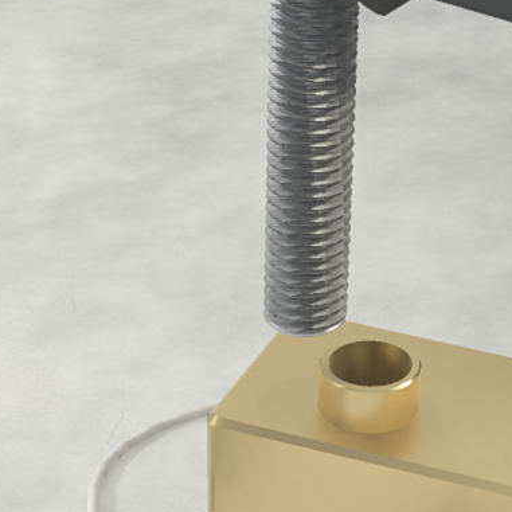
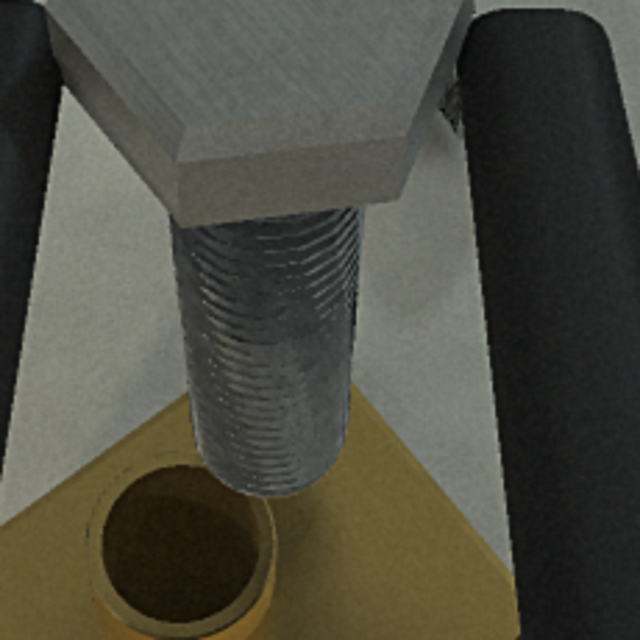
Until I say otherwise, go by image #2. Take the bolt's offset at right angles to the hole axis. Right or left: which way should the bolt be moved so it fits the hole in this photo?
left
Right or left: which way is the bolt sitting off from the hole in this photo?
right
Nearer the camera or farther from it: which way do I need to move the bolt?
Nearer the camera.
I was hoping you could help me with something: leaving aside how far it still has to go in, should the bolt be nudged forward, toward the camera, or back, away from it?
forward
